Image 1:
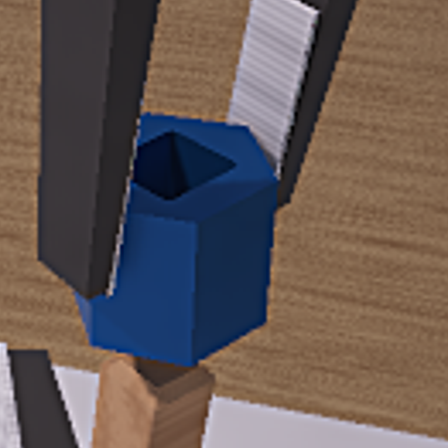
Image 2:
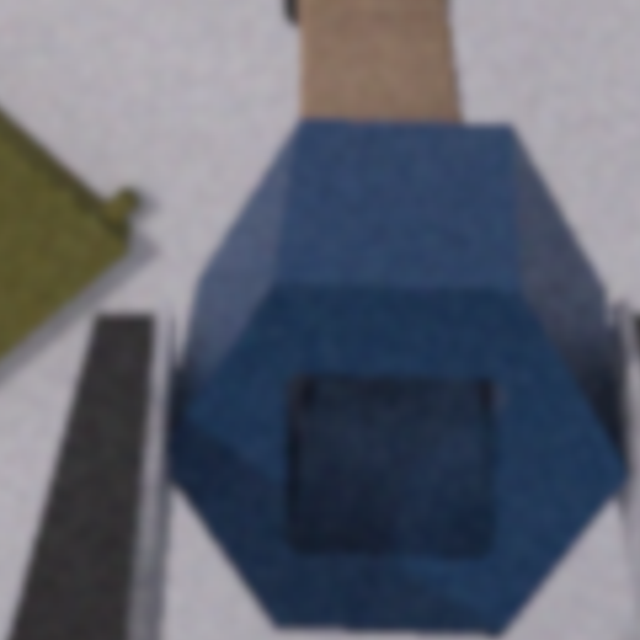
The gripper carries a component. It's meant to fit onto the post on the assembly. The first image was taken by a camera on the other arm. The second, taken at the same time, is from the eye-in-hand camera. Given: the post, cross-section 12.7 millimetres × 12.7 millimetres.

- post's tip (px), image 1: (159, 361)
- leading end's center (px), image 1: (166, 306)
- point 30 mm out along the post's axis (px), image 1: (185, 198)
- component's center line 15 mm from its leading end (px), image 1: (168, 222)
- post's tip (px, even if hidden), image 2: (382, 230)
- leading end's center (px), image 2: (401, 281)
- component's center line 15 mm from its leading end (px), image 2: (396, 388)
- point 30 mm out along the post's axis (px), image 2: (395, 472)
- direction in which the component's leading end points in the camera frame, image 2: [0.06, -0.48, 0.87]
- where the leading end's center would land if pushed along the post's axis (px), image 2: (396, 214)
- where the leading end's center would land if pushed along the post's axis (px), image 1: (158, 354)
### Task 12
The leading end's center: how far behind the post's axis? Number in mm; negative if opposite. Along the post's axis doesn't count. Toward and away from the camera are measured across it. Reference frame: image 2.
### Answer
-1.3
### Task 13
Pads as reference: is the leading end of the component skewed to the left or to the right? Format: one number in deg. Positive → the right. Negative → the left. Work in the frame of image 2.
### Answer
3
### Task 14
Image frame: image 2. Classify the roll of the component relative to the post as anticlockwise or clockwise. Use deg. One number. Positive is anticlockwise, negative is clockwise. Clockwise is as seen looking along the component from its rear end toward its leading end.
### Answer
0
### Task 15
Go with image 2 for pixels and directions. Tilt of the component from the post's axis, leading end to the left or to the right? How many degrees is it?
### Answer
right, 3 degrees
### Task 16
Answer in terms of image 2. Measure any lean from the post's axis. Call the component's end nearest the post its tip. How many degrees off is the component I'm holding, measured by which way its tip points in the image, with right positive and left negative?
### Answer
3°
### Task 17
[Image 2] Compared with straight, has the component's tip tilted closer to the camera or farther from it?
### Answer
Farther from the camera.
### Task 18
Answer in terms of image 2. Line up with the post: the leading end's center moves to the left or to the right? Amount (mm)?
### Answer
left, 1.2 mm
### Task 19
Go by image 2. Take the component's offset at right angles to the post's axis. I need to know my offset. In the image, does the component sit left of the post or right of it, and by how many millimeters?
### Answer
Right of it, 1.2 mm
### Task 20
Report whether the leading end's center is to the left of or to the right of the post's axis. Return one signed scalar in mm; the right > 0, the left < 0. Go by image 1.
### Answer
-0.3
